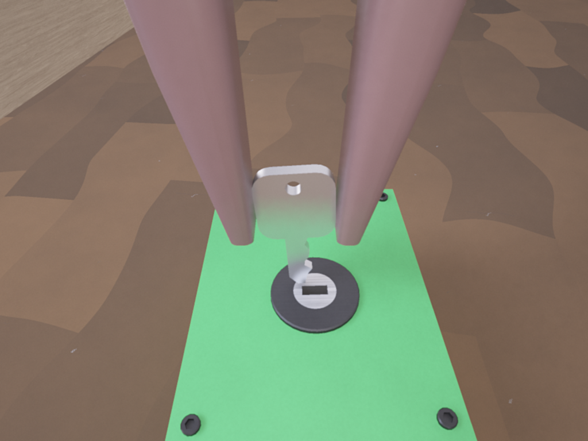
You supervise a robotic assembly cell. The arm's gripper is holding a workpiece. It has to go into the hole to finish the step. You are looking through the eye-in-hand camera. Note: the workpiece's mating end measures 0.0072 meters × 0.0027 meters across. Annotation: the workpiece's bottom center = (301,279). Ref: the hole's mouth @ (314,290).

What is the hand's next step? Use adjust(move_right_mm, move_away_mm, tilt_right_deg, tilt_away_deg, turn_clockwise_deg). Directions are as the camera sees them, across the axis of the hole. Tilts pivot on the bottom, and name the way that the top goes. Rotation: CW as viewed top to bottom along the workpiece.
adjust(4.1, -2.7, 3, -4, -1)
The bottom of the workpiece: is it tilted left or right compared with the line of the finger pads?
right
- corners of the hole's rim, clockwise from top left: (301,285), (327,285), (328,294), (302,295)
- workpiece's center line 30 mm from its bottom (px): (295,202)
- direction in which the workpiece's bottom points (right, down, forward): [0.07, 0.76, 0.64]
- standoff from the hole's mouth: 1.6 mm
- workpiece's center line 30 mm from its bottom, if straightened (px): (300,207)
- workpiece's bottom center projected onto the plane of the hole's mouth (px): (301,282)
